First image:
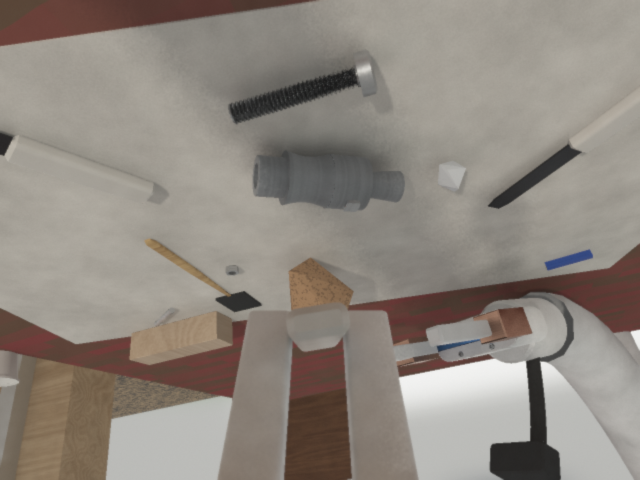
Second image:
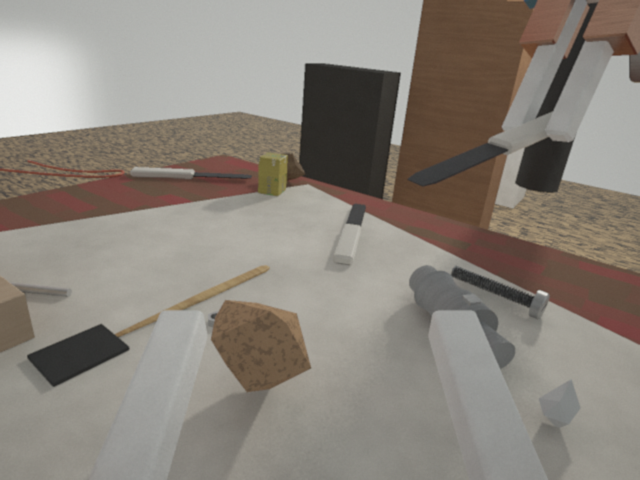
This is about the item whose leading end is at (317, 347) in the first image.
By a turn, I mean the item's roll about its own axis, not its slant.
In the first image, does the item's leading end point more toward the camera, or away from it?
away
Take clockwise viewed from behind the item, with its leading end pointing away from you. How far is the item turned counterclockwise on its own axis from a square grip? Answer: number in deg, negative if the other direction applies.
+9
